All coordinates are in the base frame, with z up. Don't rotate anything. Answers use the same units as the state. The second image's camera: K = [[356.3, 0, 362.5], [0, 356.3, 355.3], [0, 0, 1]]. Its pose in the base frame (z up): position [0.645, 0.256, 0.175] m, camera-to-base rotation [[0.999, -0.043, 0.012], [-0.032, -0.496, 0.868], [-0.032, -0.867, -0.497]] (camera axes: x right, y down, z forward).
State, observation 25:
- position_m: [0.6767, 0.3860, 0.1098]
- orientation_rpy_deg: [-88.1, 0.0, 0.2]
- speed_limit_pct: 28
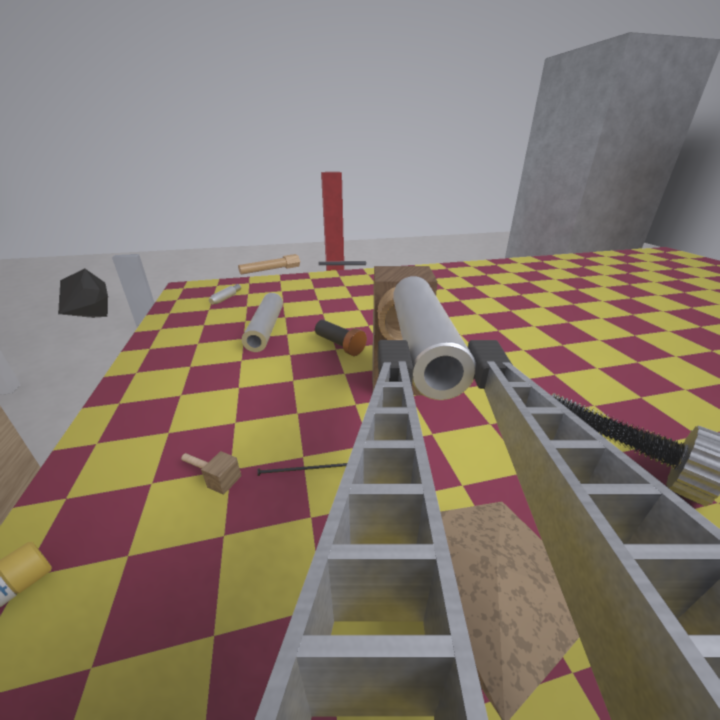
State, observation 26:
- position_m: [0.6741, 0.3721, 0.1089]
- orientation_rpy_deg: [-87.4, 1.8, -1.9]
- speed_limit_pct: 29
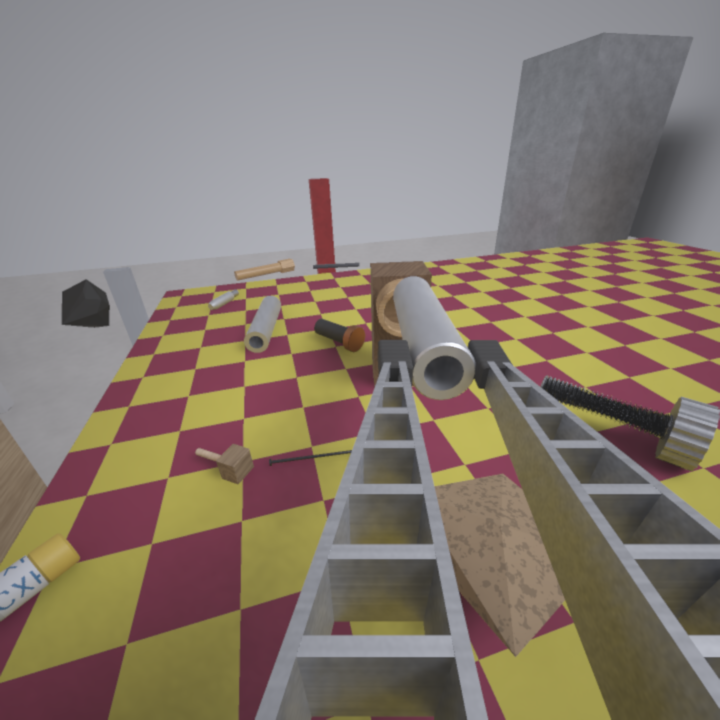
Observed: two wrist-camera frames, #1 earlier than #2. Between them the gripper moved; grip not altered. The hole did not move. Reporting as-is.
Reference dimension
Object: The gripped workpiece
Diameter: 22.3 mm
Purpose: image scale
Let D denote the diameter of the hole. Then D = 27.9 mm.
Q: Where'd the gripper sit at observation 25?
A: [0.6767, 0.3860, 0.1098]
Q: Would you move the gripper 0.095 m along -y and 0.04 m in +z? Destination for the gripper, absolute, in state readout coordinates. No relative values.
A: [0.6741, 0.2771, 0.1489]
